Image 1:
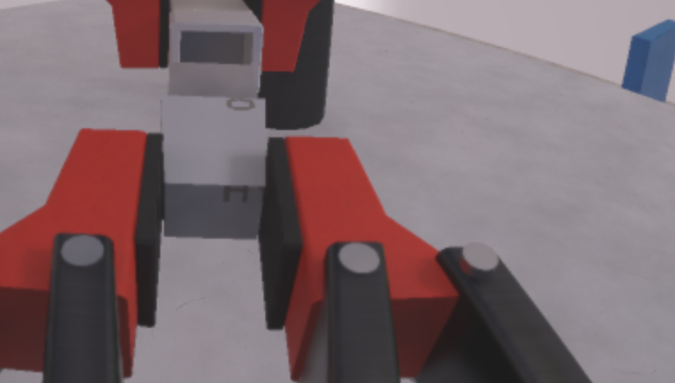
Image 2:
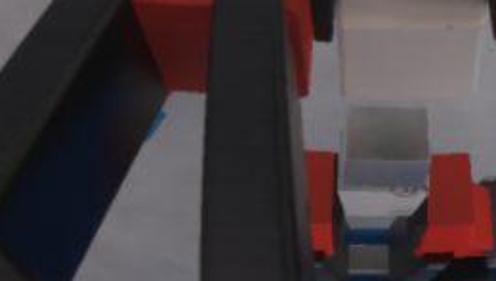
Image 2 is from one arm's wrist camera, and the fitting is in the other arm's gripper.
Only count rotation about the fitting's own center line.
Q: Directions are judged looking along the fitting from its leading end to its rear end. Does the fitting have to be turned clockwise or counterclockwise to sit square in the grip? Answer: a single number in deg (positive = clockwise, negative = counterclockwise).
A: 0

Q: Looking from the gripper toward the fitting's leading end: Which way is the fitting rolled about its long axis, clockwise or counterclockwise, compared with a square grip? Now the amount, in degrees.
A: 0°

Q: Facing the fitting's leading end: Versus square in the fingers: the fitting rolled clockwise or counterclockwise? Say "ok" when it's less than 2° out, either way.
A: ok
